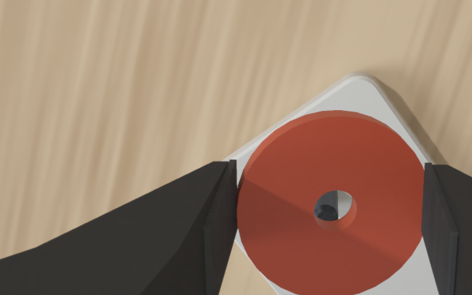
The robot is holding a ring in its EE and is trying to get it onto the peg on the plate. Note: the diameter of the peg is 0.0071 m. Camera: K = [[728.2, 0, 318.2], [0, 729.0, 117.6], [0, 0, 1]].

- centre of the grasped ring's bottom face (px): (331, 201)
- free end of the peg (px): (325, 218)
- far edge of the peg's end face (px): (325, 226)
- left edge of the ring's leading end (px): (235, 207)
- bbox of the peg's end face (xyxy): [316, 210, 333, 226]
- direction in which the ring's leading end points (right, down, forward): [-0.16, -0.27, 0.95]

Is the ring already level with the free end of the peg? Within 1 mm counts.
no
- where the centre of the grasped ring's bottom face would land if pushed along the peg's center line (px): (330, 123)

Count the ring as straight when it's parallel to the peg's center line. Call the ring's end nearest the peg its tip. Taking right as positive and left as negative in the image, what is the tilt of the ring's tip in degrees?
-10°

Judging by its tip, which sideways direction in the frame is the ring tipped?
Left

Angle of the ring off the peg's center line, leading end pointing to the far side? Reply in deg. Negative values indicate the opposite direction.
0

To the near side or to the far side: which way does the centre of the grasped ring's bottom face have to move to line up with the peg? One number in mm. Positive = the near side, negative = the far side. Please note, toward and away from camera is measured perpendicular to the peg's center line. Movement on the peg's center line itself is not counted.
-26.7

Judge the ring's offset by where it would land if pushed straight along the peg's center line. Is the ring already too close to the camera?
Yes

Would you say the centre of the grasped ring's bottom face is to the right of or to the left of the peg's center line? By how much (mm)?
right, 1.3 mm

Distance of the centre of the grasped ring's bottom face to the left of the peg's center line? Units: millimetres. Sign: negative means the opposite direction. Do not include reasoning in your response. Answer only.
-1.3
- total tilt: 10°
